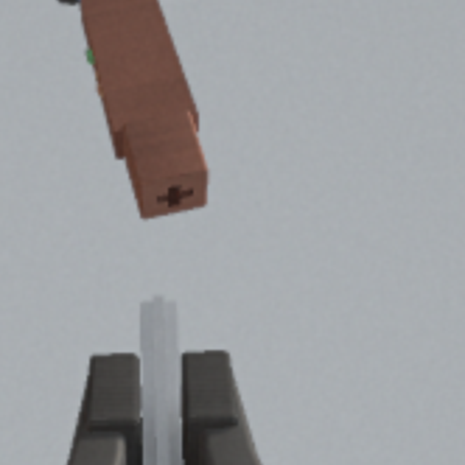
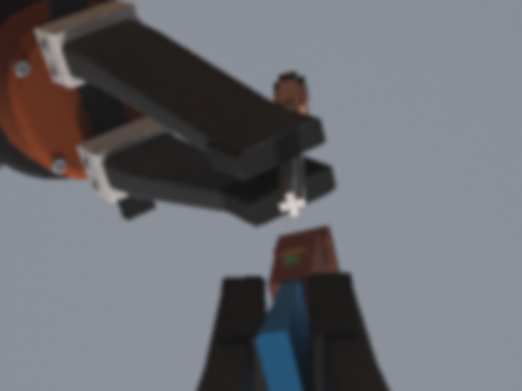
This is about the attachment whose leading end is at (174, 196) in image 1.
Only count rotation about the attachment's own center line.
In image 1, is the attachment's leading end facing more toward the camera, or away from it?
toward

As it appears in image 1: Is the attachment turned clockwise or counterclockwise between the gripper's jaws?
clockwise

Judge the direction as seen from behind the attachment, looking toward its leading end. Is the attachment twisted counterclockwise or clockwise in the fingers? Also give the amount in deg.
counterclockwise, 11 degrees

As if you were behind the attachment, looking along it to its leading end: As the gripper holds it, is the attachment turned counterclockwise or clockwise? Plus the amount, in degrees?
counterclockwise, 11 degrees

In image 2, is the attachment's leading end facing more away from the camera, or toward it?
away

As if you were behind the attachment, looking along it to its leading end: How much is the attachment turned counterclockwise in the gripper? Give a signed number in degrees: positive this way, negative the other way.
11
